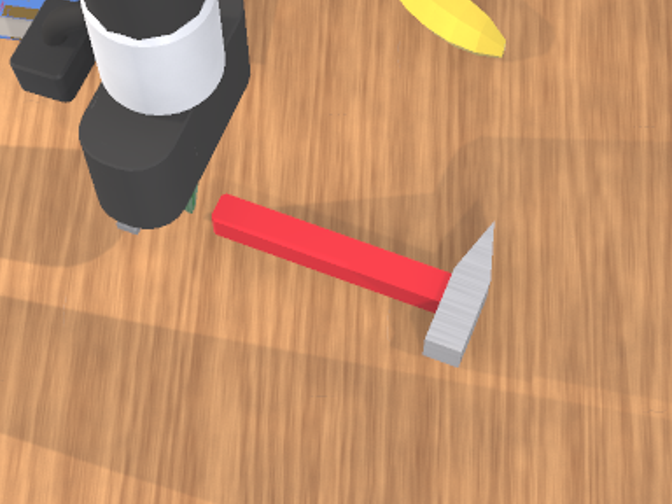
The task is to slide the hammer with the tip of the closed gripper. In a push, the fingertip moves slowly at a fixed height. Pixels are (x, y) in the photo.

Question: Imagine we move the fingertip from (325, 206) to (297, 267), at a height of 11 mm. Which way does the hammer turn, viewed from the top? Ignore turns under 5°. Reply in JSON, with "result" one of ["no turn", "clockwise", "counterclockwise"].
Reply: {"result": "counterclockwise"}
